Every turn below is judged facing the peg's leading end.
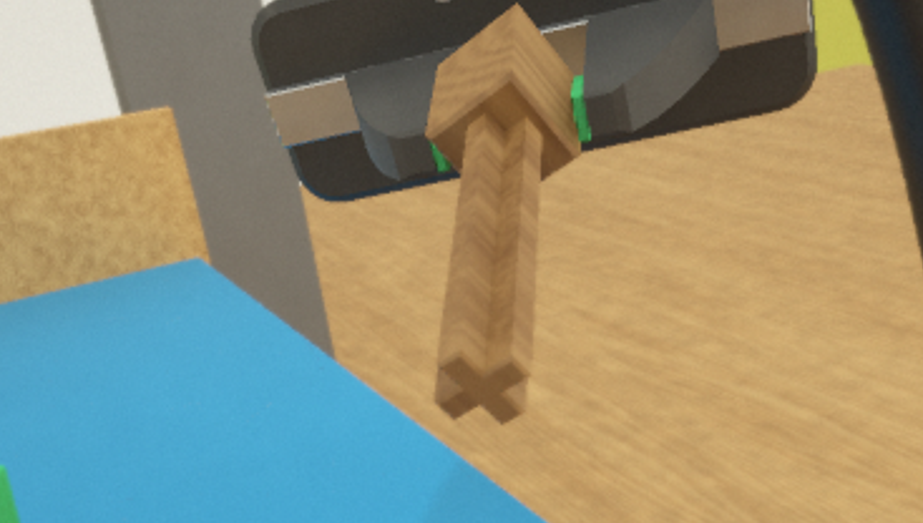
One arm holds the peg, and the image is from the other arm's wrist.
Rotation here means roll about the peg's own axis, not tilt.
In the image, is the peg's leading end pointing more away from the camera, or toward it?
toward
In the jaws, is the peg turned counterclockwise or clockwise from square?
counterclockwise
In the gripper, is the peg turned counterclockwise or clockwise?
counterclockwise
